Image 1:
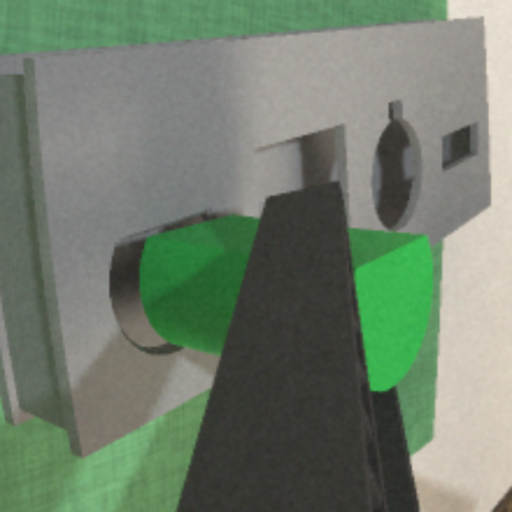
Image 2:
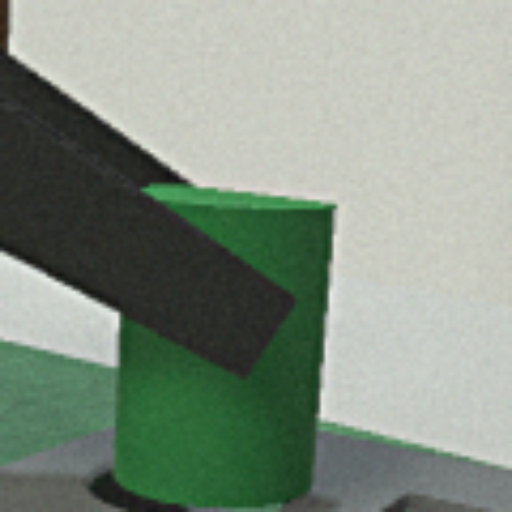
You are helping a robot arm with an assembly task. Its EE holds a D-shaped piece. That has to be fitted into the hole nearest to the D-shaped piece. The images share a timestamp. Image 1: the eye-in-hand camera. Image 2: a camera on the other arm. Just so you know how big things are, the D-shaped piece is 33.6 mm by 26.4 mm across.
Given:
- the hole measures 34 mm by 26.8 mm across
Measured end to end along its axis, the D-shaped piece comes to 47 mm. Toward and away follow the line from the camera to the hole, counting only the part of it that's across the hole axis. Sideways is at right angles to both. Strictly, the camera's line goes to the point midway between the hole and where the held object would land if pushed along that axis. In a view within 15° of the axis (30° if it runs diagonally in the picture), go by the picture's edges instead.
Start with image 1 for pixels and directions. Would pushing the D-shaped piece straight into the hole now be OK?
Not yet. Roll the D-shaped piece 4° counterclockwise, as seen from its back end. Move the D-shaped piece 1.7 mm down in the image and 4.2 mm towards the camera. Then guide it straight in.
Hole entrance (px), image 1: (171, 272)
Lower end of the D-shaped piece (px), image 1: (195, 268)
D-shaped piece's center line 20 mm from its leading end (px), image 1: (272, 282)
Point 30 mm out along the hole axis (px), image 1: (291, 294)
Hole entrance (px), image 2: (189, 484)
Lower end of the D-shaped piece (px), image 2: (213, 475)
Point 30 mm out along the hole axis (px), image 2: (199, 310)
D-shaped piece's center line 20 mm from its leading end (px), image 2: (220, 358)
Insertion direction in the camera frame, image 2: [-0.08, 0.94, 0.32]
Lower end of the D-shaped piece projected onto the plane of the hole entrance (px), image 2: (212, 490)
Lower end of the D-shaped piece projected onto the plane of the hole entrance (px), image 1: (185, 267)
